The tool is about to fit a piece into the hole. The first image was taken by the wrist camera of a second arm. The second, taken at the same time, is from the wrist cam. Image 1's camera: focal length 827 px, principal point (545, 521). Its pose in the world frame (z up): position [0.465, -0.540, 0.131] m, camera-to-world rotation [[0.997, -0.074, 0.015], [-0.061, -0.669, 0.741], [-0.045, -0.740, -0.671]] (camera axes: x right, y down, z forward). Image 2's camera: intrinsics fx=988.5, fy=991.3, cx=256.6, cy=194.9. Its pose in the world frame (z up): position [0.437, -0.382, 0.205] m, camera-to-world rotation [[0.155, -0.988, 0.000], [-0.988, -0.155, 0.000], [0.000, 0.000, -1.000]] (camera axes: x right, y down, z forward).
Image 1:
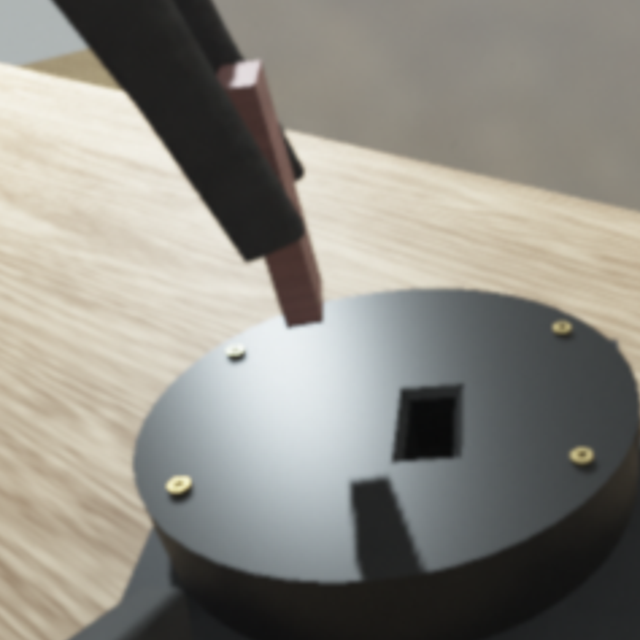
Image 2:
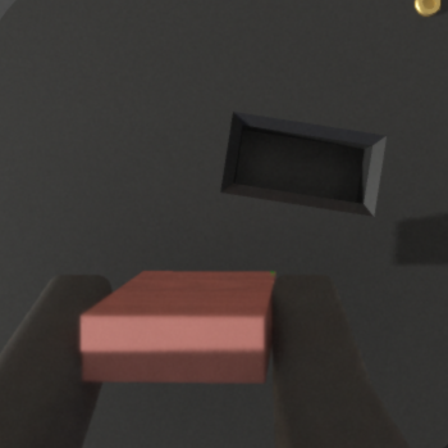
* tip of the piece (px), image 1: (305, 305)
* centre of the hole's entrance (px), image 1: (429, 421)
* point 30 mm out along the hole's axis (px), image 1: (408, 294)
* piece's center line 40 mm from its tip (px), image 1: (243, 98)
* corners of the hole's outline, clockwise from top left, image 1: (408, 392), (455, 389), (452, 452), (401, 456)
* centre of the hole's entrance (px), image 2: (303, 164)
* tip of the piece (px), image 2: (209, 295)
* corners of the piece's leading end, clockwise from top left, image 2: (143, 270), (276, 271), (276, 319), (143, 318)
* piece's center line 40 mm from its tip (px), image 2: (177, 343)
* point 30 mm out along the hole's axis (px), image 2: (312, 157)
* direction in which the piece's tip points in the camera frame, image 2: [0.05, -0.04, 1.00]
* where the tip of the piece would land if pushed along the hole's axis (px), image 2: (215, 282)
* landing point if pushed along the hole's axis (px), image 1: (329, 397)
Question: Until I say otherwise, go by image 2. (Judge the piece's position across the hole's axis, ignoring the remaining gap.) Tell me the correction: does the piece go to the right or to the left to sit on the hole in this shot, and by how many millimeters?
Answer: To the right, 15.8 millimeters
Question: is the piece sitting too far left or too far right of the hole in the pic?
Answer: too far left
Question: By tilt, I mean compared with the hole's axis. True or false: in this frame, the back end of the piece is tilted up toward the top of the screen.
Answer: False
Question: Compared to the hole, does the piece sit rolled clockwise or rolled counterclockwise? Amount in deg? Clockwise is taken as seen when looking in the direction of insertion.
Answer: counterclockwise, 9°
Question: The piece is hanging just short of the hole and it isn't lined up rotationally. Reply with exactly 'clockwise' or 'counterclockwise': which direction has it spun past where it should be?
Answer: counterclockwise
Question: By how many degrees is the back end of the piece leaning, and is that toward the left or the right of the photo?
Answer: 3°, toward the left.
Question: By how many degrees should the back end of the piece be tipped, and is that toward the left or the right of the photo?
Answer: 3°, toward the right.
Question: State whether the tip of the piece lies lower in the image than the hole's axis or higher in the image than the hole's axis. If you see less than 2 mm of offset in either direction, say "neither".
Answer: lower
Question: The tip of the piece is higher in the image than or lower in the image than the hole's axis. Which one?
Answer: lower
